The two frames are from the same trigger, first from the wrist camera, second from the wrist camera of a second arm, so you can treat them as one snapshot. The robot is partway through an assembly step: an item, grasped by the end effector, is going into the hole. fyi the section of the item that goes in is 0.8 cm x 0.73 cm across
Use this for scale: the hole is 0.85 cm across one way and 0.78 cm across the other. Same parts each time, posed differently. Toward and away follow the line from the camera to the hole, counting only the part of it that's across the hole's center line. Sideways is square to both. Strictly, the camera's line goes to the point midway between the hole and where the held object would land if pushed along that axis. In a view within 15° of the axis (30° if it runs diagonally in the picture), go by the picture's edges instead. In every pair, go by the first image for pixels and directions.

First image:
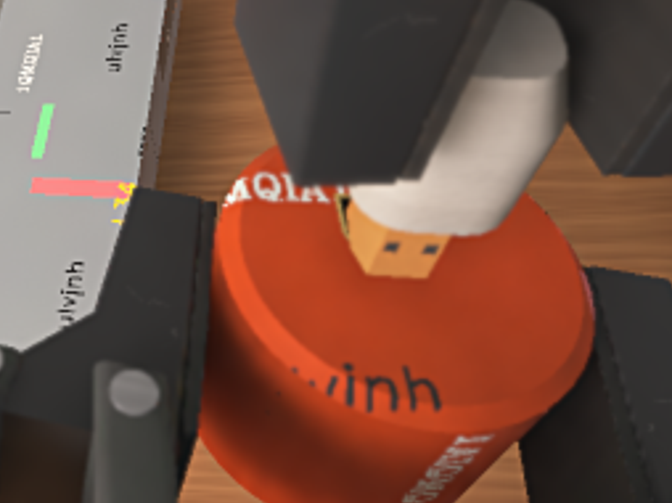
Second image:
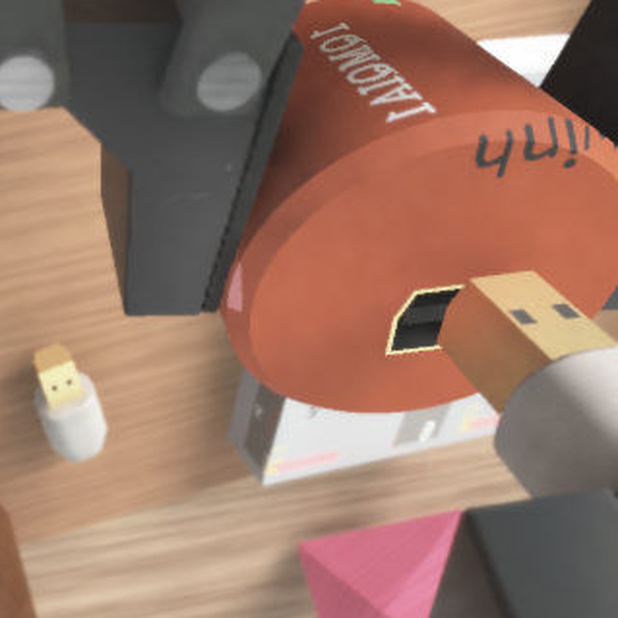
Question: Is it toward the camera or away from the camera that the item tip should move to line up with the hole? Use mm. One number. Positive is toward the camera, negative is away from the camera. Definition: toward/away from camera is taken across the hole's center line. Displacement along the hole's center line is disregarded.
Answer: -4.8

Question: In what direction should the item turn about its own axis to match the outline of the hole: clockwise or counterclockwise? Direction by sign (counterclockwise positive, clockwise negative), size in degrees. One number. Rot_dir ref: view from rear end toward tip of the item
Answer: 4

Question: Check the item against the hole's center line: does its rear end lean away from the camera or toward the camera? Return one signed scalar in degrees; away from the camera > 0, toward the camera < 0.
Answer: -5
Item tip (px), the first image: (390, 246)
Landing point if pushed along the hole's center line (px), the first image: (380, 264)
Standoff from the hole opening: 3.5 mm

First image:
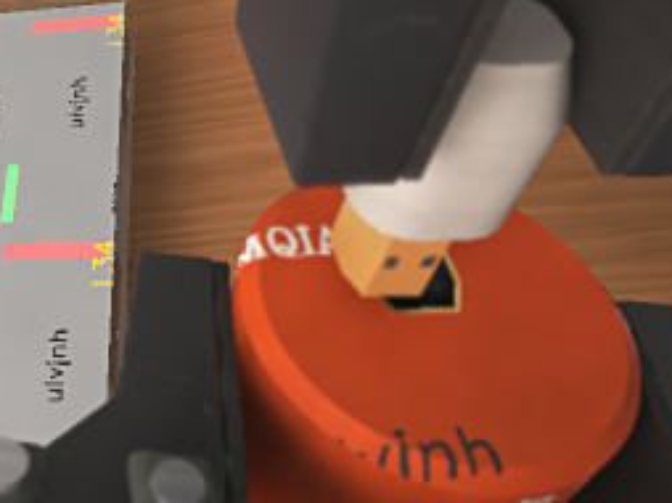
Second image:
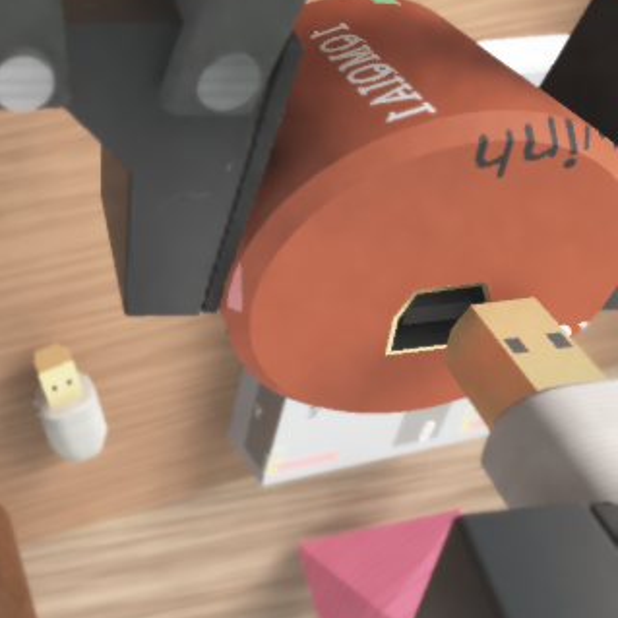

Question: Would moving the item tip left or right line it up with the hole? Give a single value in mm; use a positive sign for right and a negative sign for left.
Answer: 3.1

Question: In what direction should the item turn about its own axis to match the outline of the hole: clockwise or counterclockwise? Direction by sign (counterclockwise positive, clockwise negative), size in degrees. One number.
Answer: 0

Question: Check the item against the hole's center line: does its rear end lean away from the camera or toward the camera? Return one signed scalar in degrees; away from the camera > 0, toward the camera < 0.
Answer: 0
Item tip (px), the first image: (378, 266)
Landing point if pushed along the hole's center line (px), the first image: (373, 276)
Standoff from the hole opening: 1.8 mm

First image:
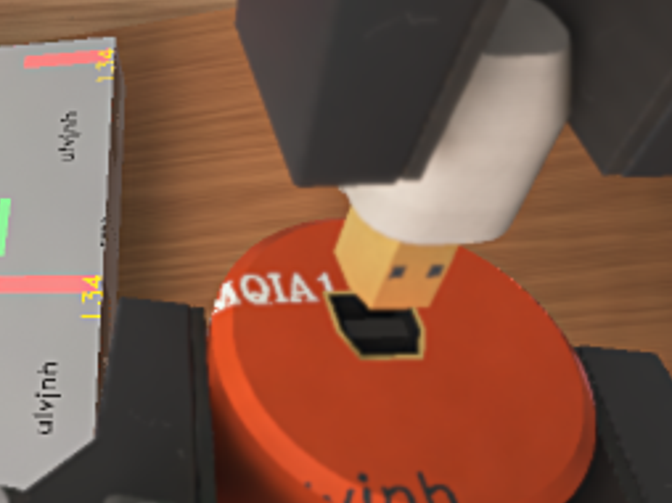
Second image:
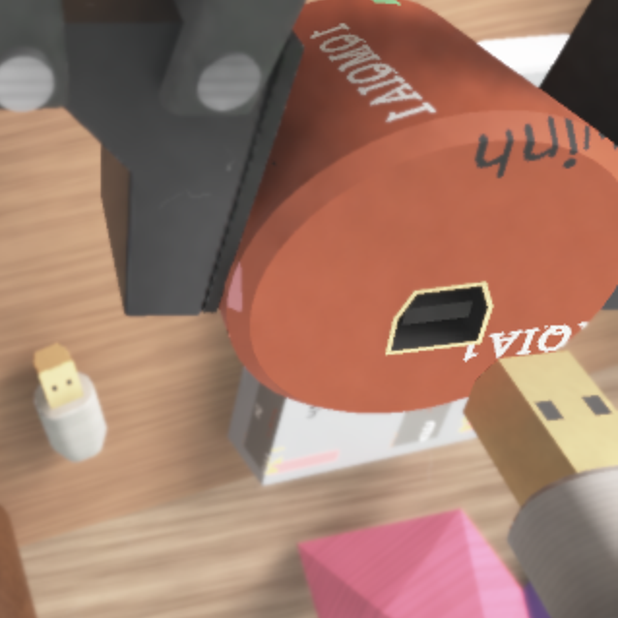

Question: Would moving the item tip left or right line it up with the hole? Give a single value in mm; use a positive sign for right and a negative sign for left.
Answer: 1.2

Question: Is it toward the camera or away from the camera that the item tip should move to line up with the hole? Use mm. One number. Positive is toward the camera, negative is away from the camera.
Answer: -1.9

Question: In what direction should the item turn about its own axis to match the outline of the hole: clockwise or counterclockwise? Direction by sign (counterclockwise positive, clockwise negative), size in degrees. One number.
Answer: 0

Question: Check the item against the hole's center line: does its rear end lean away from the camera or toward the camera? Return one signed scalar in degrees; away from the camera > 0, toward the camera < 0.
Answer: 2
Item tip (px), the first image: (385, 279)
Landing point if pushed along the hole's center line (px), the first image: (360, 330)
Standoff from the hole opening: 9.0 mm
